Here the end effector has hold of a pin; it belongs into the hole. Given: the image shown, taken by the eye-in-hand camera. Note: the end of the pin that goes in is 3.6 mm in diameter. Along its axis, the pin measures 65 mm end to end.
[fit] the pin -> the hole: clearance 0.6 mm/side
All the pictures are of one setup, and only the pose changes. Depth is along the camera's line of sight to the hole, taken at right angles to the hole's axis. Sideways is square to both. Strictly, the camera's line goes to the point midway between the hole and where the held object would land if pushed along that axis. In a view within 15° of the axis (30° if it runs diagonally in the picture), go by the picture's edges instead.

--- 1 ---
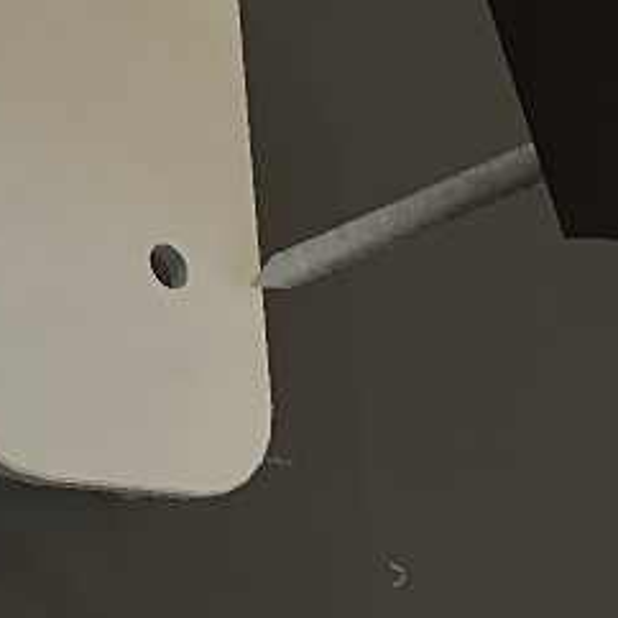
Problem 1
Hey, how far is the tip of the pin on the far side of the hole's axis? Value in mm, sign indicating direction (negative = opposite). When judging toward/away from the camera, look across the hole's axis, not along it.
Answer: 5
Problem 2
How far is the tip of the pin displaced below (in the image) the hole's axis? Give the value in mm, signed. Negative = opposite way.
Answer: 5
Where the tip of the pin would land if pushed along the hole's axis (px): (220, 295)
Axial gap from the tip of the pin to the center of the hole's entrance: 6 mm

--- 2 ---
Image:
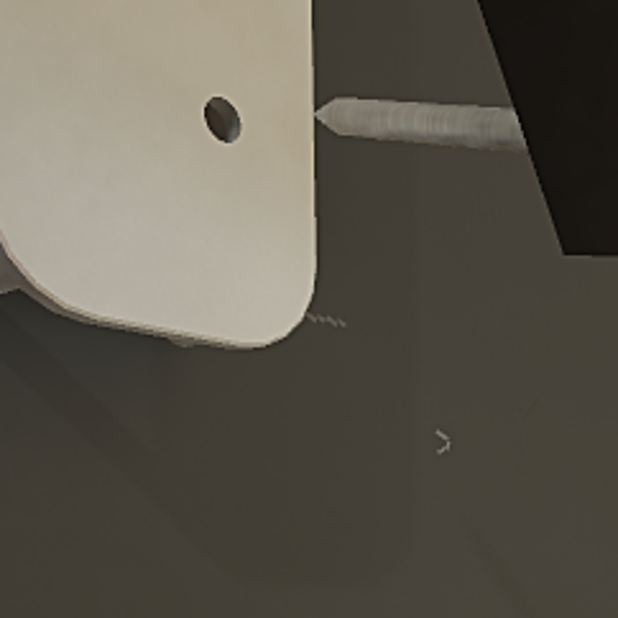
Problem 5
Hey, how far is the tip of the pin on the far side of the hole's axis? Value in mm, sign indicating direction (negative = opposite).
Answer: 6
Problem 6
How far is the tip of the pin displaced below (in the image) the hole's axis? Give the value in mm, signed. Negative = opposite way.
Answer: 3
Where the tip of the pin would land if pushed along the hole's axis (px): (268, 131)
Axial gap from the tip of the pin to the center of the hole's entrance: 9 mm

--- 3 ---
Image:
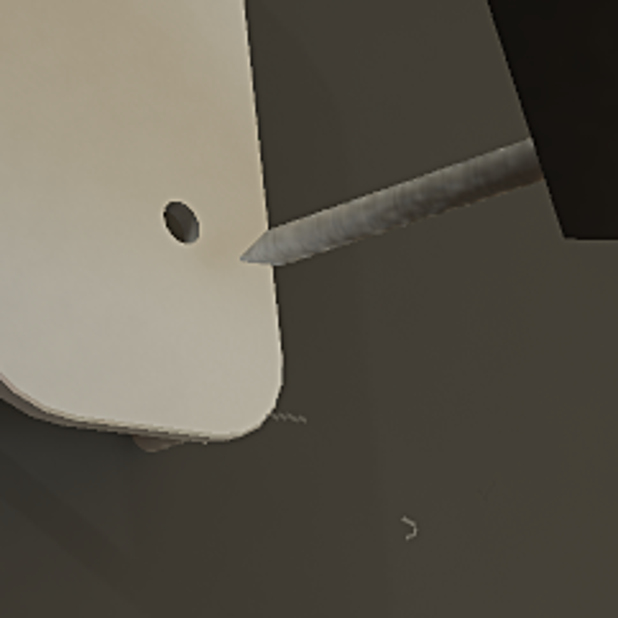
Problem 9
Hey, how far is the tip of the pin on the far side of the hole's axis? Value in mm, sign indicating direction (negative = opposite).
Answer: -5
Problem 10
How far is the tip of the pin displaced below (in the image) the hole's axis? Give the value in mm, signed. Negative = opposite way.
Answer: 6
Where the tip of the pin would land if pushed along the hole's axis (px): (178, 287)
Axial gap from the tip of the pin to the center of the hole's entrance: 12 mm

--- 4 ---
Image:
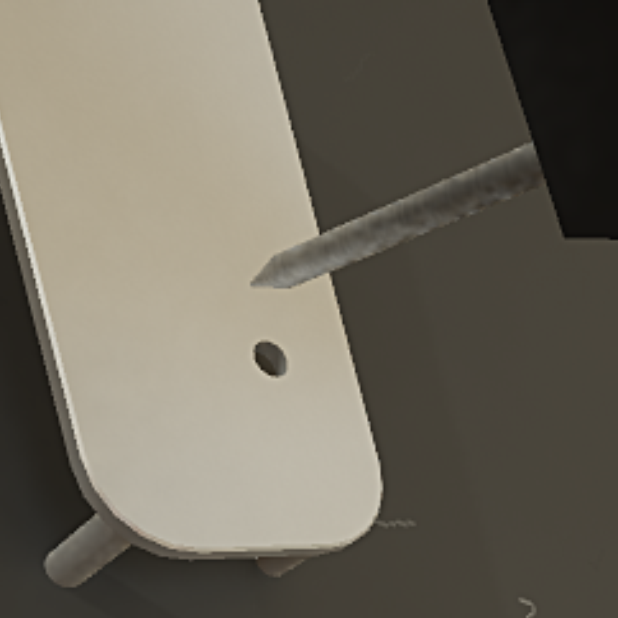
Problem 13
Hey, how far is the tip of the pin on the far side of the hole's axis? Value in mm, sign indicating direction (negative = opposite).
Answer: -7
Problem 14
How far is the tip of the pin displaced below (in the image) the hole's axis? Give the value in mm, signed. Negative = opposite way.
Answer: -7
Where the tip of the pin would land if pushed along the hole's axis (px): (193, 340)
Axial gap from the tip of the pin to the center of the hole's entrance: 14 mm

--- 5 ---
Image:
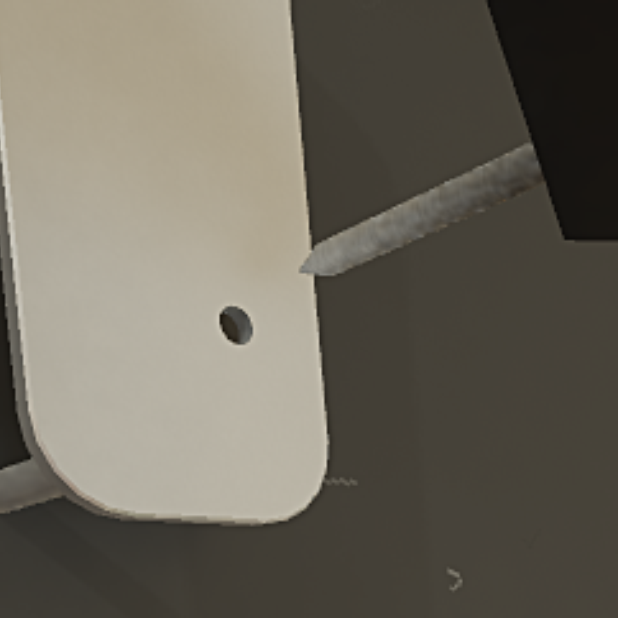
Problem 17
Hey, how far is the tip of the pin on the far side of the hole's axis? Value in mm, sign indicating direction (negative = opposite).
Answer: -1
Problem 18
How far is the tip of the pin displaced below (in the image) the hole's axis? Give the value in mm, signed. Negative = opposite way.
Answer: -3
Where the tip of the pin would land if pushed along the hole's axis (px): (219, 306)
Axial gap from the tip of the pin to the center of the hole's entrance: 17 mm

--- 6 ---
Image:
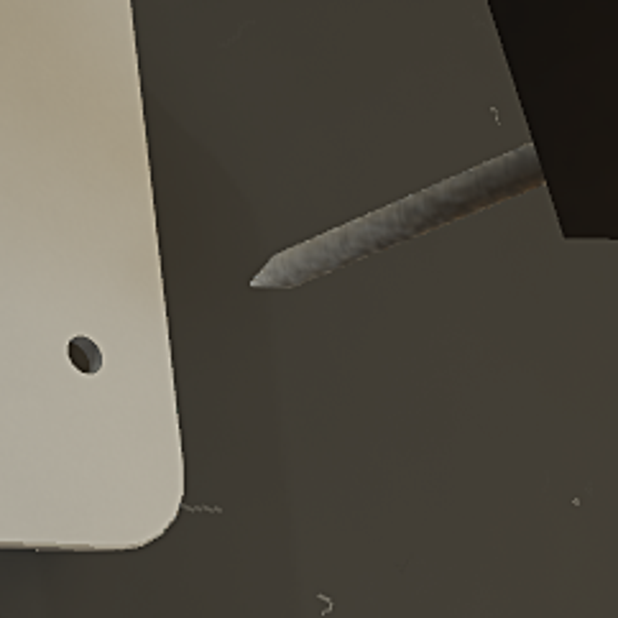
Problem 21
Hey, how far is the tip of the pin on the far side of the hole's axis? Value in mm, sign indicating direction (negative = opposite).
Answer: 0
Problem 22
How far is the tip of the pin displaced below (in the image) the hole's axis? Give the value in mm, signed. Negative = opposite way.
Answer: 0
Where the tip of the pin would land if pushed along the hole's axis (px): (85, 355)
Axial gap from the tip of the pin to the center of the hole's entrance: 34 mm
